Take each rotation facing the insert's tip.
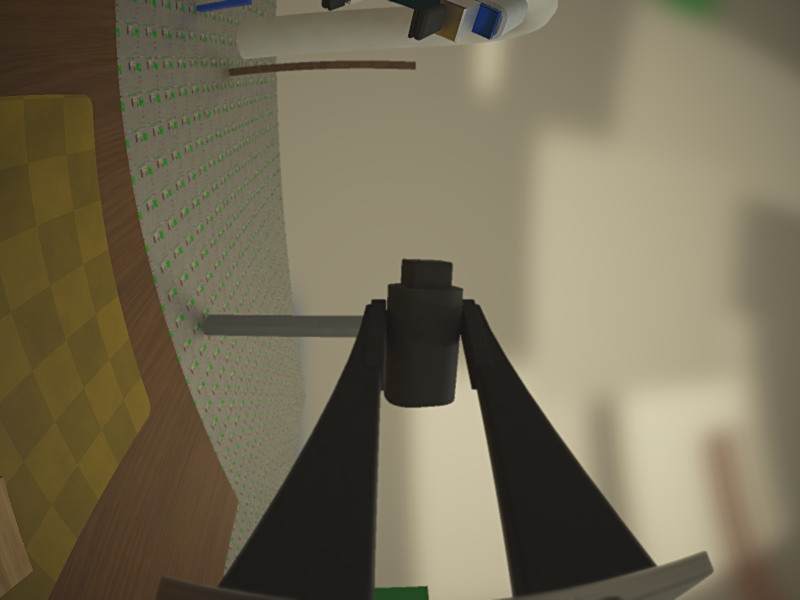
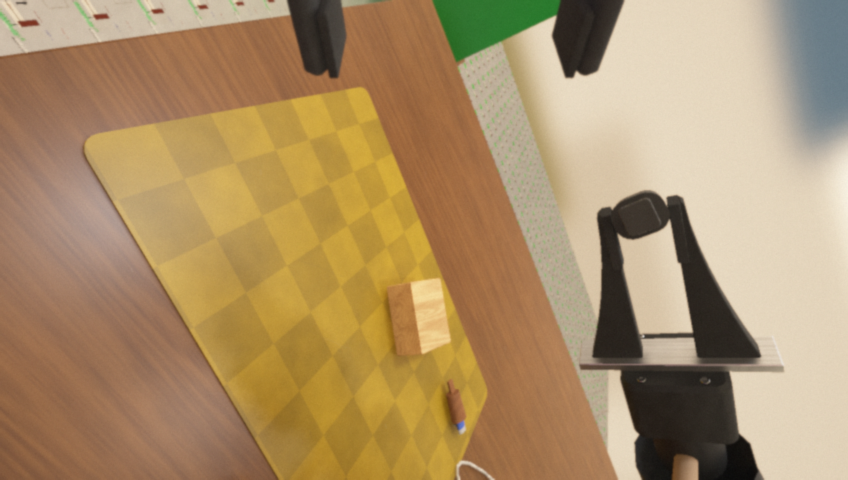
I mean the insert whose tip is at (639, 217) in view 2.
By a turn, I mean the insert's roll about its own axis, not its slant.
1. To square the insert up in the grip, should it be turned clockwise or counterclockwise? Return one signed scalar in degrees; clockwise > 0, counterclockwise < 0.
14
